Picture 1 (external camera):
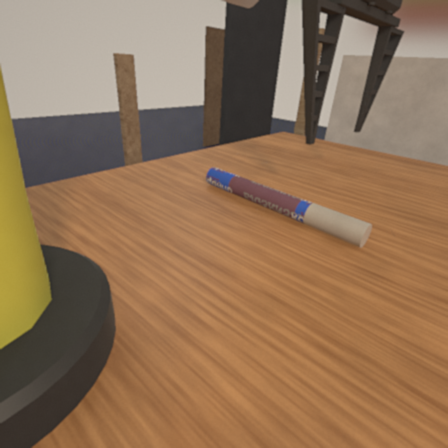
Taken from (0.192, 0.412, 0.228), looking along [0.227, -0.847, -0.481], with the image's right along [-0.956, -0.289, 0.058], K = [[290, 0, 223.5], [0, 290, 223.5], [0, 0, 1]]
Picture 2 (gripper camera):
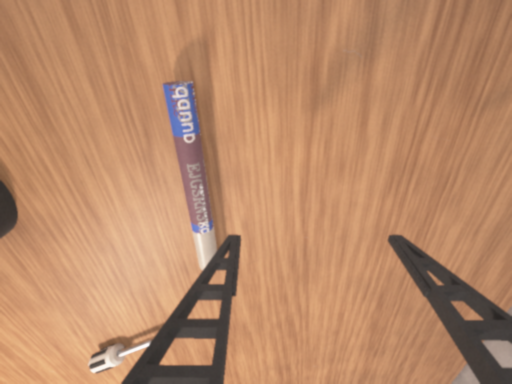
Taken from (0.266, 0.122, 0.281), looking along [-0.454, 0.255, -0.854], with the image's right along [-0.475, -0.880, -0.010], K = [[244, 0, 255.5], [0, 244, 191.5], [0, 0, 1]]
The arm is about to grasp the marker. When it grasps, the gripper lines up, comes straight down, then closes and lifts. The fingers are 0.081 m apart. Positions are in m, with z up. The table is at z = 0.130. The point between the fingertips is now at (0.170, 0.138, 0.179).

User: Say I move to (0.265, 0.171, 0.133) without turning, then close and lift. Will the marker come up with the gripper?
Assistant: Yes

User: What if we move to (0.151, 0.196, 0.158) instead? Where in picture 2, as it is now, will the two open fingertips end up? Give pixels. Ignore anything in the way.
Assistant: (187, 263) and (299, 263)

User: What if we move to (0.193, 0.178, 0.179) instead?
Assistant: (158, 234) and (304, 234)

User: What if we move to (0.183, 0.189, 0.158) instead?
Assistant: (167, 229) and (290, 229)

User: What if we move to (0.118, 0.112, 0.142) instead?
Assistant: (309, 238) and (417, 238)

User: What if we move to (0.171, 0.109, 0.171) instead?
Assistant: (288, 207) and (436, 207)

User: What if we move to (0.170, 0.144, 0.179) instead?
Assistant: (232, 240) and (377, 241)

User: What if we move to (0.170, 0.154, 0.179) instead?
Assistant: (217, 246) and (359, 247)
